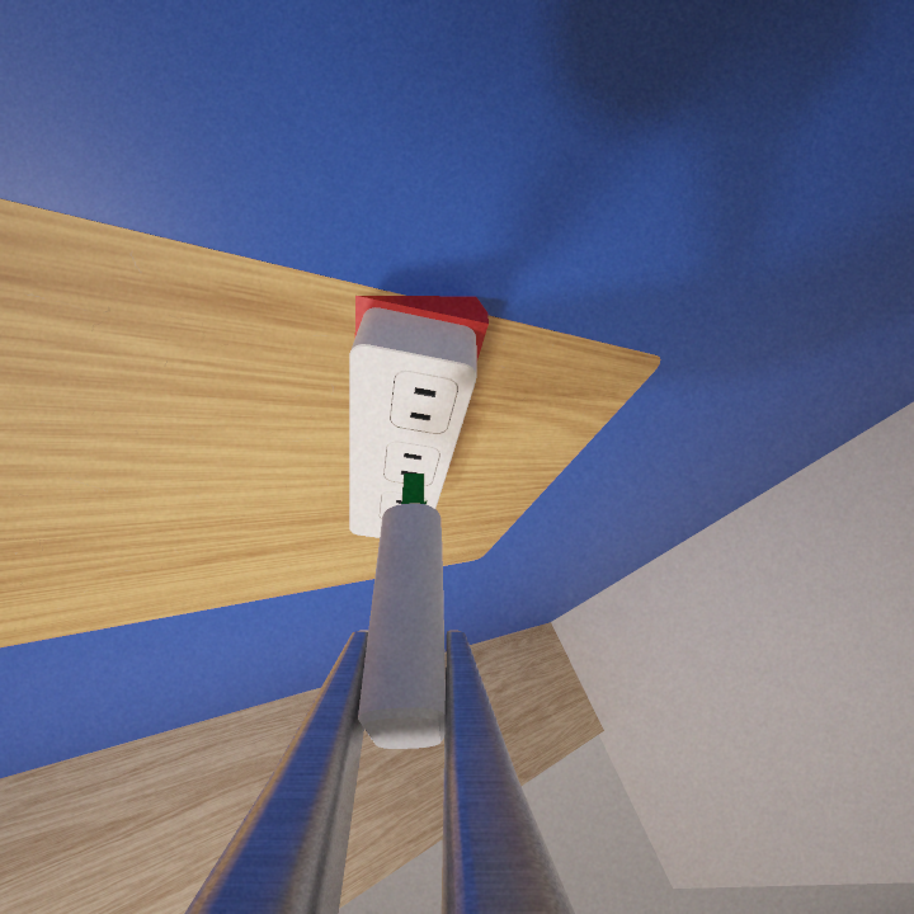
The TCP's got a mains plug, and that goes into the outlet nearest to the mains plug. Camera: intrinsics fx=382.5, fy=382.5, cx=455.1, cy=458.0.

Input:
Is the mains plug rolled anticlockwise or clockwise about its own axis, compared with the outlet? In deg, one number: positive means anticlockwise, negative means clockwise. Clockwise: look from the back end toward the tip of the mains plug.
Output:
12

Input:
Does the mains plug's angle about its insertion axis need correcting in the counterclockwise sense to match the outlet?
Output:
No.

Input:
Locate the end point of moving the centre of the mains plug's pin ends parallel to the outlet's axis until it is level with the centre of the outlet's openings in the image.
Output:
(426, 402)

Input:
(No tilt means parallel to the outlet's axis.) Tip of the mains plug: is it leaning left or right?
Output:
Left.

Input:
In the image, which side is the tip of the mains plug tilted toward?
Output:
Left

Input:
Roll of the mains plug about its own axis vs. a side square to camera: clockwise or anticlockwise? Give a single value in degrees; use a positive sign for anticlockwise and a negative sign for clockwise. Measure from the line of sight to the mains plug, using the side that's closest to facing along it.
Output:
6

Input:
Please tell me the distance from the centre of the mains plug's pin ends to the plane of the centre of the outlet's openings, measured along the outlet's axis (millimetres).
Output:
41 mm

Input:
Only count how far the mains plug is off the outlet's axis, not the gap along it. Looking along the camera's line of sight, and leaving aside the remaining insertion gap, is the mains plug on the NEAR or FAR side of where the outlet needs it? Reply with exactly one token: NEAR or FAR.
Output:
NEAR

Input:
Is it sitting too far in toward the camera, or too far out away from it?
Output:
Too far in toward the camera

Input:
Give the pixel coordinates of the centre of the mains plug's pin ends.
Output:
(415, 488)

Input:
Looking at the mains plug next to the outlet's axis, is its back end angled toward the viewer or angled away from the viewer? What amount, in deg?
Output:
Toward, 7 degrees

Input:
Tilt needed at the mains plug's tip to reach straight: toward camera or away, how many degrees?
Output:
Toward, 7°

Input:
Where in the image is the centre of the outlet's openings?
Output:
(422, 404)
